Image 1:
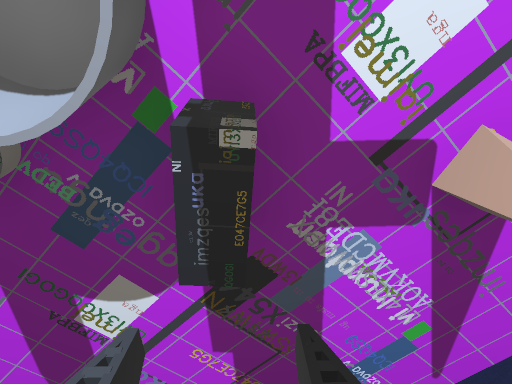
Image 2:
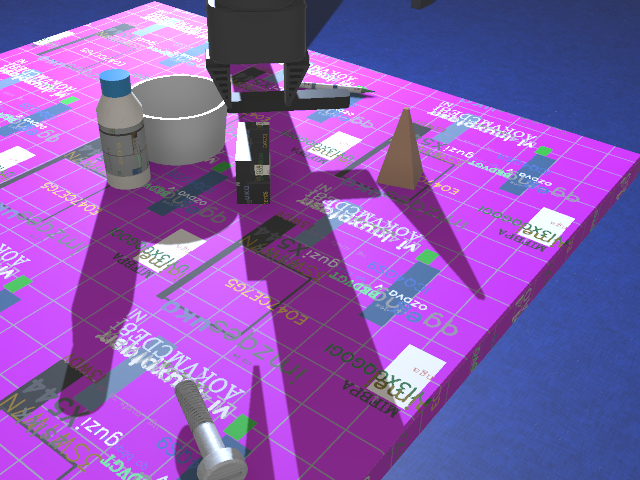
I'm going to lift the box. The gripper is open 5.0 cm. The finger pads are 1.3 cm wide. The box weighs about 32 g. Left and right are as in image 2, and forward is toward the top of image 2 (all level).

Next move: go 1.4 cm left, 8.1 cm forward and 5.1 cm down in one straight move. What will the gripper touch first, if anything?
The pan
